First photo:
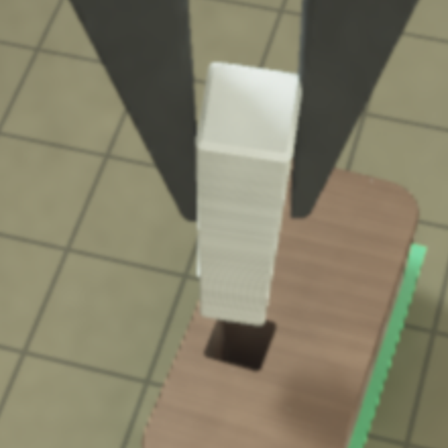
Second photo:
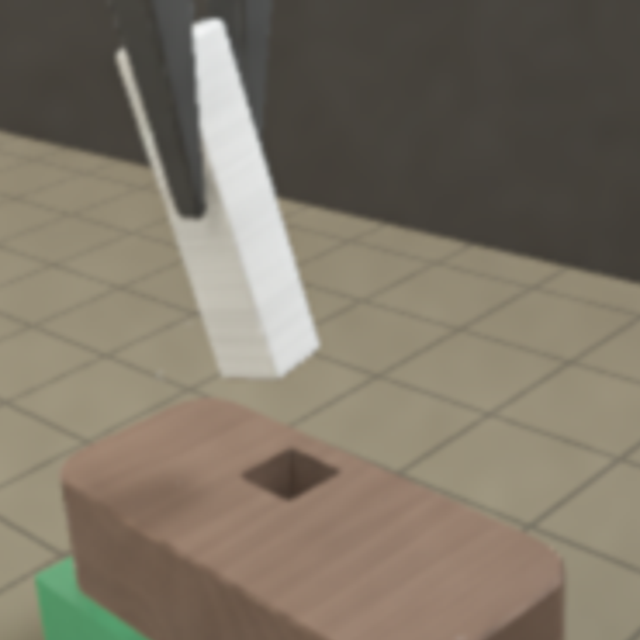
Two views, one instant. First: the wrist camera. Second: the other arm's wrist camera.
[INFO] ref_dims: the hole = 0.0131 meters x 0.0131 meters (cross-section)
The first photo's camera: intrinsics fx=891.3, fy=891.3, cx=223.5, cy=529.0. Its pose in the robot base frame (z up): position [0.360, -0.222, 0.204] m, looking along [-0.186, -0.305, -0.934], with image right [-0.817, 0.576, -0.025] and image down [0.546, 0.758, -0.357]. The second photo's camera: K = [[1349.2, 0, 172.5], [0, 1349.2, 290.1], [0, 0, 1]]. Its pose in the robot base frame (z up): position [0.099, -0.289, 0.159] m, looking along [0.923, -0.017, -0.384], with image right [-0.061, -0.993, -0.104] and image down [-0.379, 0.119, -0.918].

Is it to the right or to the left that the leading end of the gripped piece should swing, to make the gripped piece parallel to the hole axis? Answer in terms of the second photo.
left
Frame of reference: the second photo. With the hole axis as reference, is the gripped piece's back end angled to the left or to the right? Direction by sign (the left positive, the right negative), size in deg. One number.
12
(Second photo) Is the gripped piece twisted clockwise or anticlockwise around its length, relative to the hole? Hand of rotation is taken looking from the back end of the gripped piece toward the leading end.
anticlockwise
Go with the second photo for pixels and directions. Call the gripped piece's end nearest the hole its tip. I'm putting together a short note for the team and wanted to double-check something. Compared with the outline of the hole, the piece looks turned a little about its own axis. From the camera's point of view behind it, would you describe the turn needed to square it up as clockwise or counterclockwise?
Clockwise
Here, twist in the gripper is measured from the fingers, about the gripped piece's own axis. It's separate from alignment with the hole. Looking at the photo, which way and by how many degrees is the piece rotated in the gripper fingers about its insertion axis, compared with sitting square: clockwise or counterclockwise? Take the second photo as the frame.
clockwise, 10°
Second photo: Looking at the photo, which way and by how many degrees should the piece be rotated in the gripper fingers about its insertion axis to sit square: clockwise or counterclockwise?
counterclockwise, 10°
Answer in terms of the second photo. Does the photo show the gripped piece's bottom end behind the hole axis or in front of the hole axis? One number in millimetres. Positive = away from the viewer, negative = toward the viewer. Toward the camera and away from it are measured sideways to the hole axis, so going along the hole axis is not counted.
1.8
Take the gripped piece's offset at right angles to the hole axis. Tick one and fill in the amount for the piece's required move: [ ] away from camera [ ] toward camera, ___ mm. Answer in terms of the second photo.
Toward camera, 1.8 mm
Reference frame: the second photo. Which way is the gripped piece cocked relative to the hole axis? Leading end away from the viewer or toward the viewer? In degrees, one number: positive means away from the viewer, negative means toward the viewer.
-4
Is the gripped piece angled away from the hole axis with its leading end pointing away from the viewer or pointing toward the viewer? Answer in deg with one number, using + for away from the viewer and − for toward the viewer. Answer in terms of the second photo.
-4
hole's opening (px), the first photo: (240, 339)
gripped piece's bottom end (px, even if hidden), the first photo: (236, 291)
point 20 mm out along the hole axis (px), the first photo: (239, 282)
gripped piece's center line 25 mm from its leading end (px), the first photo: (241, 228)
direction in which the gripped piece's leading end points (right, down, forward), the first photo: [-0.02, 0.15, 0.99]
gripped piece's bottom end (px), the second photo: (271, 364)
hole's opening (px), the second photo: (290, 473)
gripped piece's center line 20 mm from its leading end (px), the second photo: (236, 254)
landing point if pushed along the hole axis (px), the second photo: (279, 469)
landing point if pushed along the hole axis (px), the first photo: (237, 349)
